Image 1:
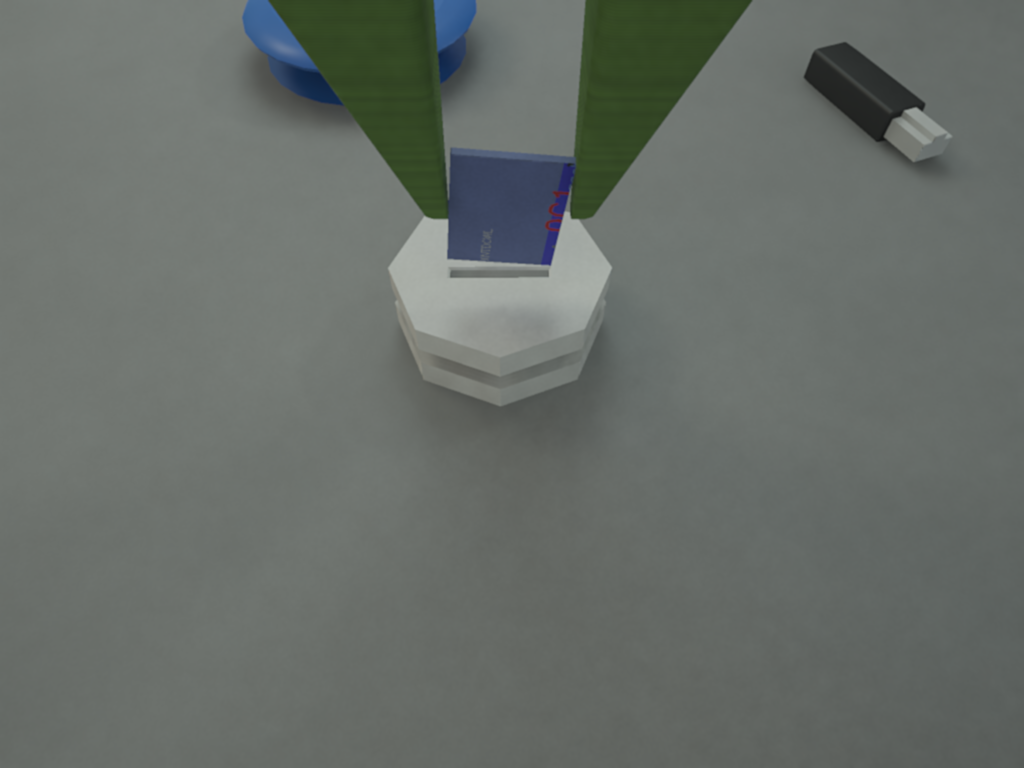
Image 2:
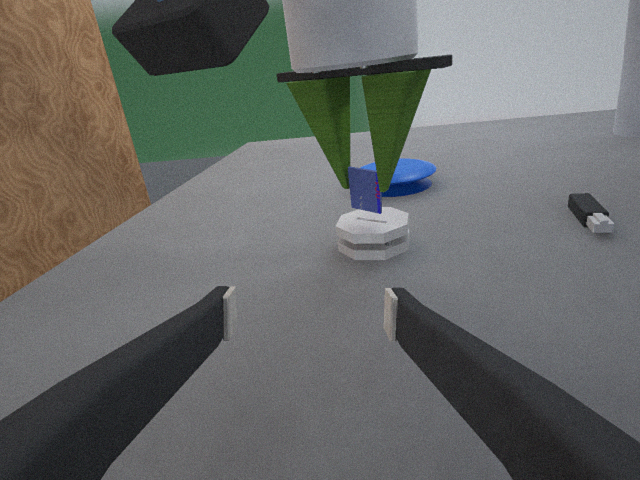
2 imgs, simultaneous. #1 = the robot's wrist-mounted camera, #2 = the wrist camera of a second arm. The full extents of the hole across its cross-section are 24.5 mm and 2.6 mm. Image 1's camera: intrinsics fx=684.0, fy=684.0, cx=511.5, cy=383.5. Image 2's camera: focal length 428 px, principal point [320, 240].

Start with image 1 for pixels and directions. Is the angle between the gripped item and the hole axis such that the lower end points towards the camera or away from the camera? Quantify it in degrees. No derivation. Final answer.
away, 8 degrees

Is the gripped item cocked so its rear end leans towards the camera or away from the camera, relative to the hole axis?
towards

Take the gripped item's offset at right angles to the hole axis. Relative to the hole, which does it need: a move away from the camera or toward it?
away

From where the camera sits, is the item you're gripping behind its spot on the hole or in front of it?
In front

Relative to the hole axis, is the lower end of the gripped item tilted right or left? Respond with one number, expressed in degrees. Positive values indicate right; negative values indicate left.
-5

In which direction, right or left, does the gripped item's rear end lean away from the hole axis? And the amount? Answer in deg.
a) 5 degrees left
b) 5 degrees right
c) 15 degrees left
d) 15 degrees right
b
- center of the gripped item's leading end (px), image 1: [499, 259]
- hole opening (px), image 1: [499, 272]
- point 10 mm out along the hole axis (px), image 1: [499, 242]
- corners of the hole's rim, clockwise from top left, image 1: [450, 268], [549, 268], [549, 275], [449, 276]
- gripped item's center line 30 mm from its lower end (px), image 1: [512, 163]
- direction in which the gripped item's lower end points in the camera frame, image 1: [-0.10, 0.45, 0.89]
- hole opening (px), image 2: [371, 220]
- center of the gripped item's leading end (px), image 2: [366, 210]
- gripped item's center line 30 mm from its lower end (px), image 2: [363, 171]
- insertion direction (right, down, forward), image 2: [0.12, 0.91, 0.40]
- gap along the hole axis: 9.7 mm
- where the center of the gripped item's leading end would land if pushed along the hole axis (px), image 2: [367, 222]
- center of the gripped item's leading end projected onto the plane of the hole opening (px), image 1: [499, 288]

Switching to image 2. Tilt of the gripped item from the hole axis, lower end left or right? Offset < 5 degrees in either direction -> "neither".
neither
